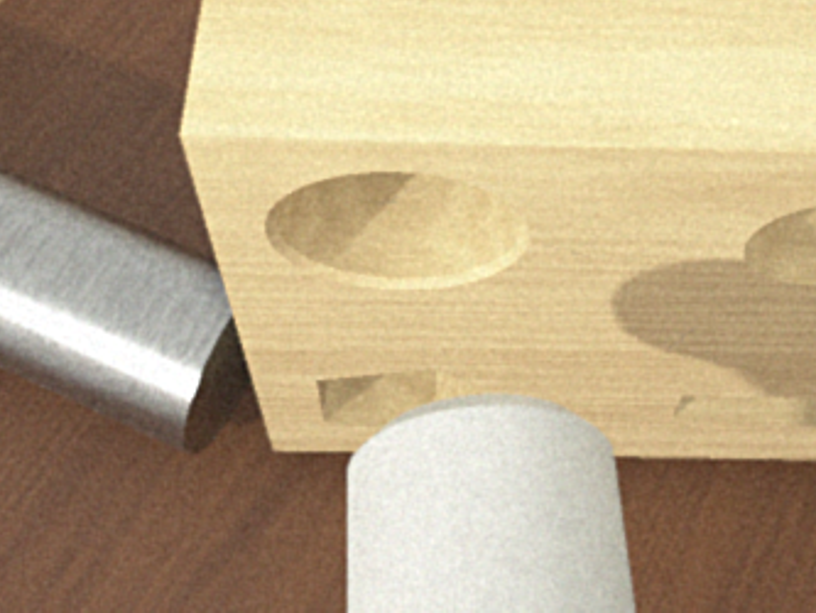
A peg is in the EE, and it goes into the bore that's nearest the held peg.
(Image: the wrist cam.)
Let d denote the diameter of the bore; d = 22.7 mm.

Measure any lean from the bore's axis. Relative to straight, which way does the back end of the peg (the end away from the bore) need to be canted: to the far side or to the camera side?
Far side
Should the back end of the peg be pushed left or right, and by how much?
Left, 4°
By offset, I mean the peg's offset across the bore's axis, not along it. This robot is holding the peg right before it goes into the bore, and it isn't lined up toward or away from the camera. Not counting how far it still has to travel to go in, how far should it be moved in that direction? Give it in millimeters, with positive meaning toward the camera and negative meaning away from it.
-1.1 mm
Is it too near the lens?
Yes
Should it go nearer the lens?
No
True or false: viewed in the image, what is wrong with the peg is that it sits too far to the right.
True
